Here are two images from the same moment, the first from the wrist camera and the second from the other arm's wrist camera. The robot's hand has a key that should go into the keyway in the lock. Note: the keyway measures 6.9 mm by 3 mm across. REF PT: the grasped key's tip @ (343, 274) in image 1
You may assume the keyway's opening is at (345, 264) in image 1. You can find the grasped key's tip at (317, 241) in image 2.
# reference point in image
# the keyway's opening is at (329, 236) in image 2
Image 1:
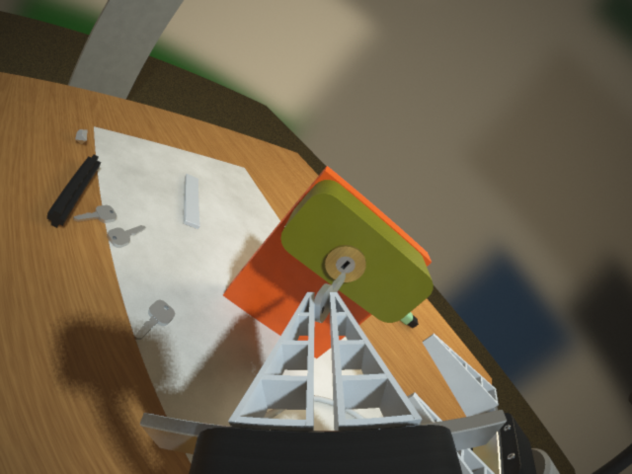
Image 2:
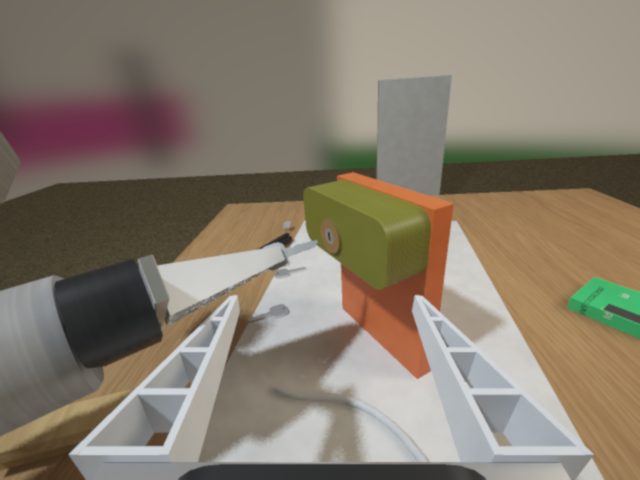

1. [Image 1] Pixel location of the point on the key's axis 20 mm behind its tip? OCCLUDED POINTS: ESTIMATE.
(332, 290)
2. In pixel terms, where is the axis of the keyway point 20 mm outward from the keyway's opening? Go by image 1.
(344, 281)
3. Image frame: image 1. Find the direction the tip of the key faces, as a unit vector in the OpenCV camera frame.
[0.40, -0.37, 0.84]
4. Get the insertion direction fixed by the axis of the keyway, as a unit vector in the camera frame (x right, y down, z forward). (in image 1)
[0.11, -0.41, 0.91]
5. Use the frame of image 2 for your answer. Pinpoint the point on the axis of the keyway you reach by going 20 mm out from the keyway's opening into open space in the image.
(305, 243)
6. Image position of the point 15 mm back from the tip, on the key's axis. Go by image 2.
(298, 248)
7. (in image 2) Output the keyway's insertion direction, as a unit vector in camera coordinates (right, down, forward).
[0.87, -0.26, 0.42]
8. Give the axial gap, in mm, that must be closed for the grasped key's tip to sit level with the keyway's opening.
11 mm
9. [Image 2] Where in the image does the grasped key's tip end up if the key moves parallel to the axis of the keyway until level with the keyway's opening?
(329, 237)
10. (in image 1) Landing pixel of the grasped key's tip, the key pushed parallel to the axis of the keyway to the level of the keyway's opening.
(344, 266)
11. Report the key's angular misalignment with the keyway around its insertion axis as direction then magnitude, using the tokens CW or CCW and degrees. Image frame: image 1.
CCW 39
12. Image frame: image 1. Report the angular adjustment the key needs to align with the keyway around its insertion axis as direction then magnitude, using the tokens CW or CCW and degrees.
CW 39
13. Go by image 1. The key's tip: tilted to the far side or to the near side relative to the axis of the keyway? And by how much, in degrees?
0°
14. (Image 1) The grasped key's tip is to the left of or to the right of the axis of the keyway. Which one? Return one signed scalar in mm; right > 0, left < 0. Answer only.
-1
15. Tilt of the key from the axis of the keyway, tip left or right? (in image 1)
Right
